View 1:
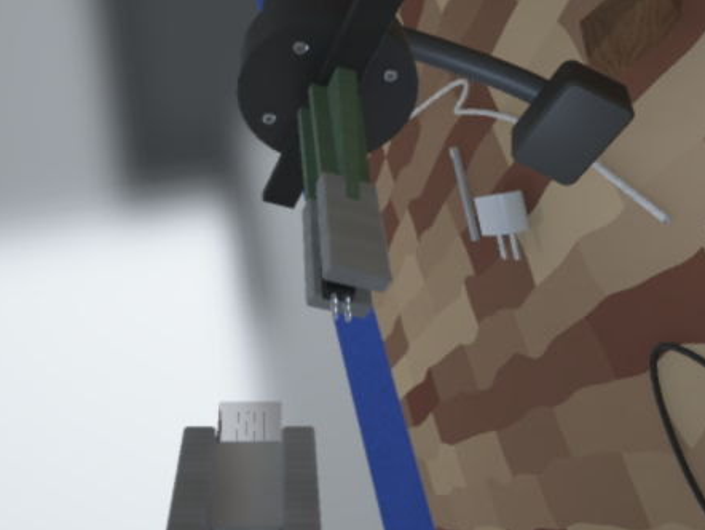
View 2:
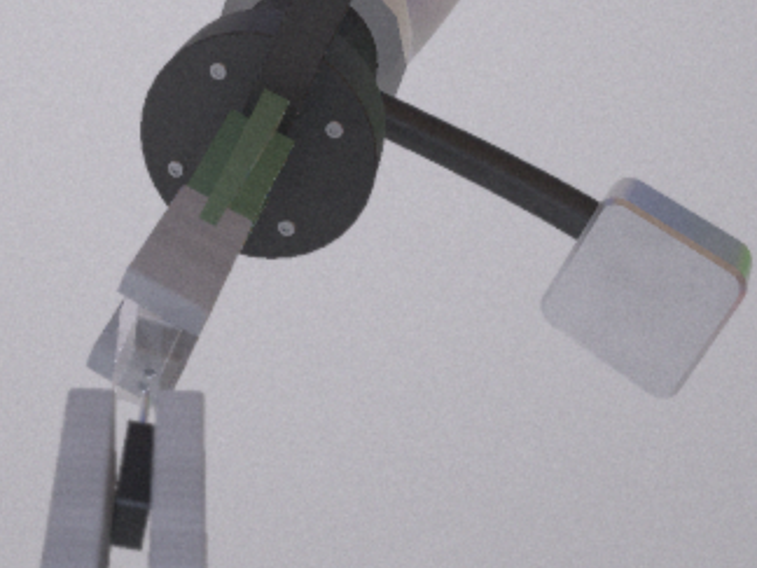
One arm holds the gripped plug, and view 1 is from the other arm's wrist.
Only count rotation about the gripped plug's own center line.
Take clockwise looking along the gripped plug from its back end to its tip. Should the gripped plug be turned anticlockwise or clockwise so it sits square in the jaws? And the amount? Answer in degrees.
anticlockwise, 8°

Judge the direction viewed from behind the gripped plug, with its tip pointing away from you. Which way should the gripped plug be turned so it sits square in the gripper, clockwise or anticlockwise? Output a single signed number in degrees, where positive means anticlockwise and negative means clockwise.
+8

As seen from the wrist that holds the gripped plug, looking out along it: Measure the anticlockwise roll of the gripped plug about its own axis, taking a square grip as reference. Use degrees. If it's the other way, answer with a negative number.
-8
